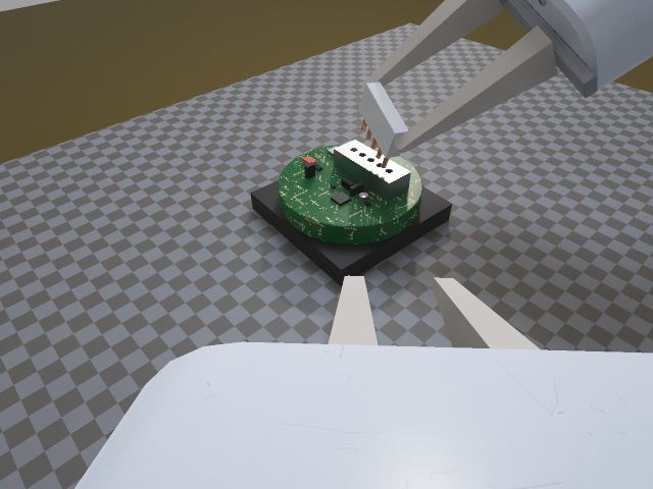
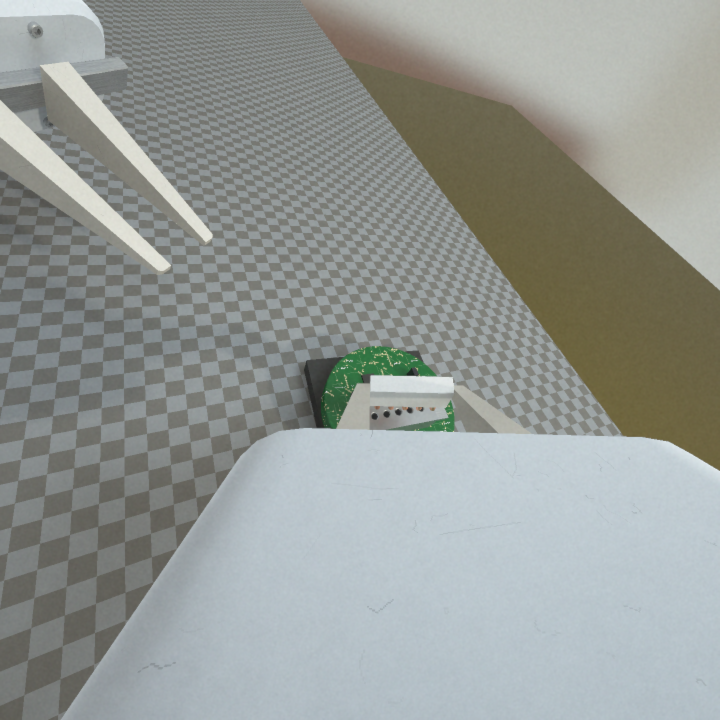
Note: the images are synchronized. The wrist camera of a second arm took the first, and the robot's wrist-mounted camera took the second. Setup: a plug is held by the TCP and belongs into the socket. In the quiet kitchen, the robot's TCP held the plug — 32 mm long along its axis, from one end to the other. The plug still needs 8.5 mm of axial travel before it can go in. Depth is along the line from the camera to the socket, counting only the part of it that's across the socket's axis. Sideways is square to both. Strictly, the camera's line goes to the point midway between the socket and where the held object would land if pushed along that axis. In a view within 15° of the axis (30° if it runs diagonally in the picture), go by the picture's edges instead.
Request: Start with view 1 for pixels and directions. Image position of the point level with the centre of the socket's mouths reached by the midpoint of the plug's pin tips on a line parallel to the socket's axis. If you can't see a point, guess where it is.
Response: (372, 159)
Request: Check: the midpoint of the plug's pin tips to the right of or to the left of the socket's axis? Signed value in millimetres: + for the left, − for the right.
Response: -0.7
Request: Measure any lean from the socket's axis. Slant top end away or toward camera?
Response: away
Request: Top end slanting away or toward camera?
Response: toward
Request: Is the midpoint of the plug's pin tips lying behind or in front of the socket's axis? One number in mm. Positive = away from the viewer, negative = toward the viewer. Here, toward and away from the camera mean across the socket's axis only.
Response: 0.7
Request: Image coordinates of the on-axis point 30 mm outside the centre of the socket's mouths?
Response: (373, 115)
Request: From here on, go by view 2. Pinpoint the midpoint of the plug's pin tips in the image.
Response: (404, 407)
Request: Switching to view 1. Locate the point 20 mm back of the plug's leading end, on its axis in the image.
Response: (381, 122)
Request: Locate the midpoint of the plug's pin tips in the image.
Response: (373, 147)
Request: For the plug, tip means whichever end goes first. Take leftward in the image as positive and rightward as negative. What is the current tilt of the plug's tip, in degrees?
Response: 11°
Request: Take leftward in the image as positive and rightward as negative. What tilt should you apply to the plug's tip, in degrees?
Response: -11°
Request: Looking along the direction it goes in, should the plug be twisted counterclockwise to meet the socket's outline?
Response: Yes.
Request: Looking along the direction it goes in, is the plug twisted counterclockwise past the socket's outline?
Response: No.
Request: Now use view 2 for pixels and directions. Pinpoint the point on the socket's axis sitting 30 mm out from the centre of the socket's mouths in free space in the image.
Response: (420, 389)
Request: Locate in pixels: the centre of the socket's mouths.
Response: (398, 411)
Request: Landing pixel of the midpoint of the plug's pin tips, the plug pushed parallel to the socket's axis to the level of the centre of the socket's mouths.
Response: (399, 413)
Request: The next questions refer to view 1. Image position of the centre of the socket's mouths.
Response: (371, 159)
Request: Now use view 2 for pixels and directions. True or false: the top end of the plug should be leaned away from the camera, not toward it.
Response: True
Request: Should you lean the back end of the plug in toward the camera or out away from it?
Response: away
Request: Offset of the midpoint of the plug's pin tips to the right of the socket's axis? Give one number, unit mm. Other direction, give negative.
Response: 0.9
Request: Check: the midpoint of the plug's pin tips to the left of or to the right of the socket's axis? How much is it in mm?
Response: 0.9 mm right
